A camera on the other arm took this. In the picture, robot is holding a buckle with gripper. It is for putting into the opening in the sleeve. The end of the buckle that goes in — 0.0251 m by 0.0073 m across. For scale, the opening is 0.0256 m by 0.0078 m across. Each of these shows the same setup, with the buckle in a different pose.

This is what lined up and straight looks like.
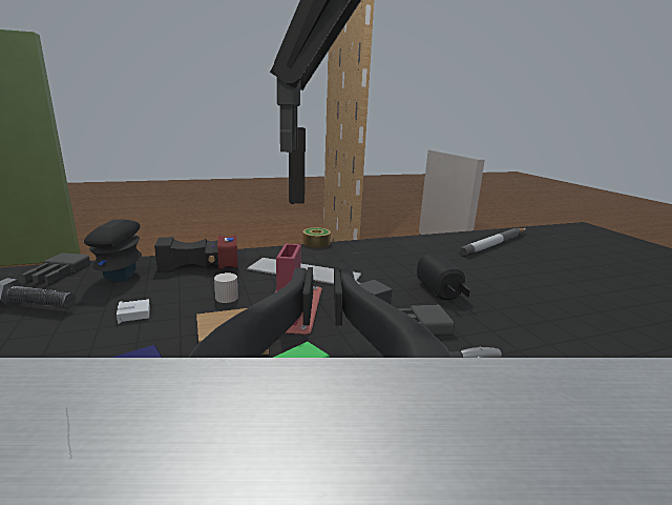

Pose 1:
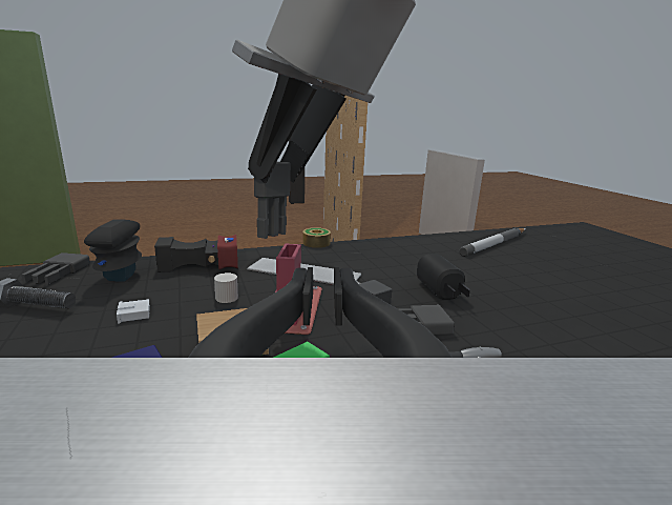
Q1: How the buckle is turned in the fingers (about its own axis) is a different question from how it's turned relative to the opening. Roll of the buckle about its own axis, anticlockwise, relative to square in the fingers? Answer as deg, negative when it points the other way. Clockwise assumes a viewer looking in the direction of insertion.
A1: 0
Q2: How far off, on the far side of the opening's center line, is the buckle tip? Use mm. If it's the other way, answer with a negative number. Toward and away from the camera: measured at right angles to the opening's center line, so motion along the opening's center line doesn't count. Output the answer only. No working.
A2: 1.6
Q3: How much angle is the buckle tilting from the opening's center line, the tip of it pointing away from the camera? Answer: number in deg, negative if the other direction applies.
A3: -7
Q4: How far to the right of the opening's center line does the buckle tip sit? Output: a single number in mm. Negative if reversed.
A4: -11.9
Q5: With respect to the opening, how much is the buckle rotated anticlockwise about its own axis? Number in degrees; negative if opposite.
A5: -26

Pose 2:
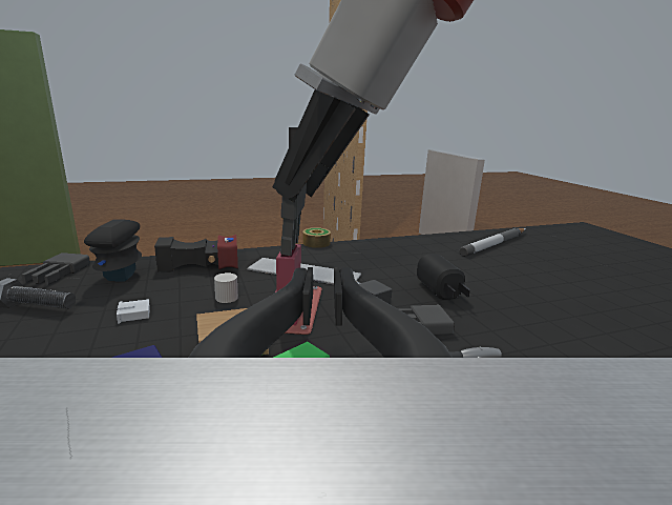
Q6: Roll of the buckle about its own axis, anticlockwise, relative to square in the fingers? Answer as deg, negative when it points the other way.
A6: 10
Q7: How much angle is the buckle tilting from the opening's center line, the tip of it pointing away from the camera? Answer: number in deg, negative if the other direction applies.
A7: 8
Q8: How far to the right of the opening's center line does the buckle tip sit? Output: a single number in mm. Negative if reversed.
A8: 0.1
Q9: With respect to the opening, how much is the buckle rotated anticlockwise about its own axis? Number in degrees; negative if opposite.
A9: -4

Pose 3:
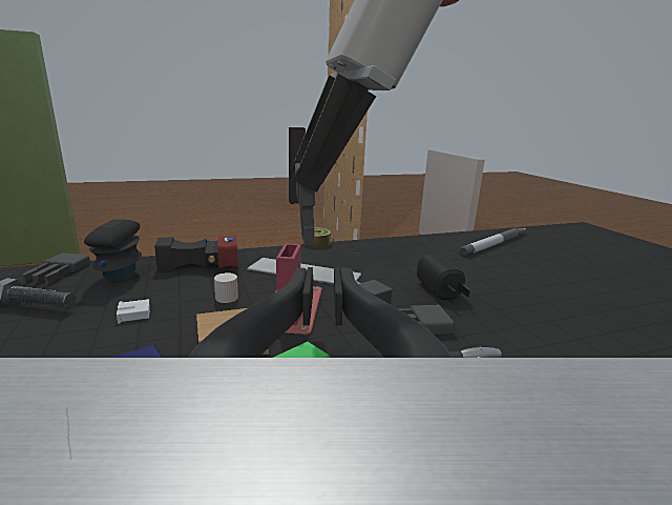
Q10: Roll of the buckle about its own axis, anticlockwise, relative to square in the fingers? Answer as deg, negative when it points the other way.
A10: 0
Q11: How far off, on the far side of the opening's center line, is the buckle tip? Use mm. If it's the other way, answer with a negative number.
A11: -1.9
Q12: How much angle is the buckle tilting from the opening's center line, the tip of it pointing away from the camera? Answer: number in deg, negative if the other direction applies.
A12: 2
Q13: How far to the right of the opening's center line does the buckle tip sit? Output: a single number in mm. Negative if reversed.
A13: 12.9
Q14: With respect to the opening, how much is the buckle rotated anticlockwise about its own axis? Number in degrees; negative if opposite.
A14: 13
